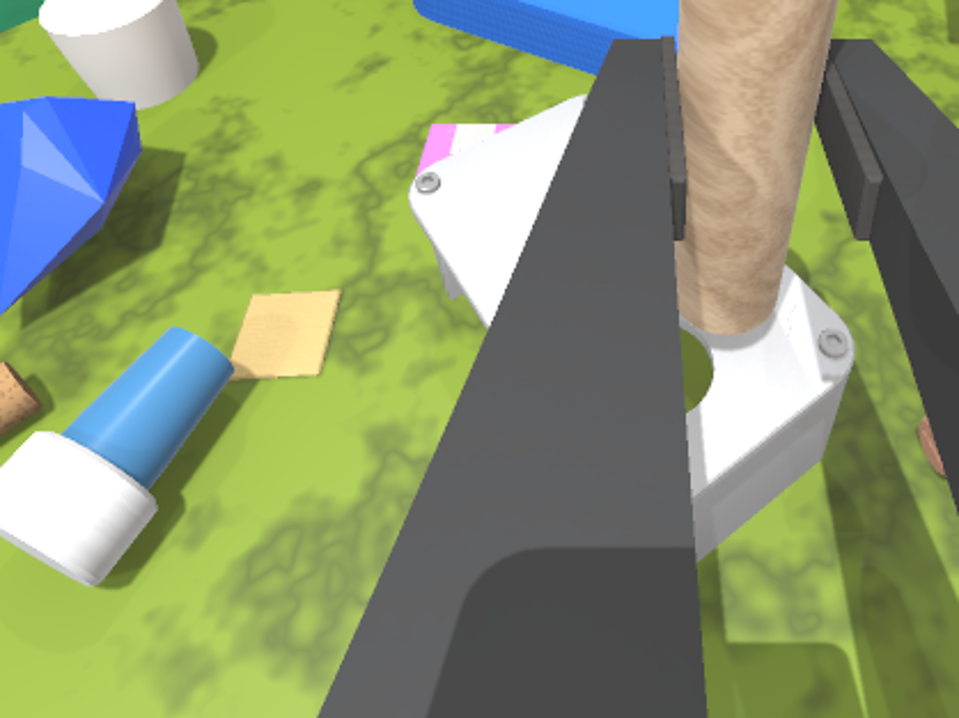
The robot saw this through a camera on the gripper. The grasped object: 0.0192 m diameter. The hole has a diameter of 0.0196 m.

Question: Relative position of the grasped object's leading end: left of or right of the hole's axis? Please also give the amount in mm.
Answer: right, 11 mm
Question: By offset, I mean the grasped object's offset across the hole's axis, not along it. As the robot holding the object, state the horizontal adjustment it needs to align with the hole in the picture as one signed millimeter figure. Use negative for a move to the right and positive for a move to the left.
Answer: +11 mm
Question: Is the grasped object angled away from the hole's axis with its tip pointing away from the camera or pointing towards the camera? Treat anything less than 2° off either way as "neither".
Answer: neither
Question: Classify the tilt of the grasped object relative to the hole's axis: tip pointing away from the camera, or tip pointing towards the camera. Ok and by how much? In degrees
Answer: away, 0.8°
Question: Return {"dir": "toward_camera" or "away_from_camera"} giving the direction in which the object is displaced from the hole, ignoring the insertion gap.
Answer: {"dir": "away_from_camera"}
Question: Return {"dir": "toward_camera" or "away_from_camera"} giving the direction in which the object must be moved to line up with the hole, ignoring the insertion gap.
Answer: {"dir": "toward_camera"}
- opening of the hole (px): (657, 364)
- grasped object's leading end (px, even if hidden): (722, 291)
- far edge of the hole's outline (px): (661, 315)
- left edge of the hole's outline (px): (601, 359)
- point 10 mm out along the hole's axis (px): (657, 333)
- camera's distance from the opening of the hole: 14.8 cm
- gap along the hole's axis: 7 mm
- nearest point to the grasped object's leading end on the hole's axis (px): (657, 344)
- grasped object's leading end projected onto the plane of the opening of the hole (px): (720, 312)
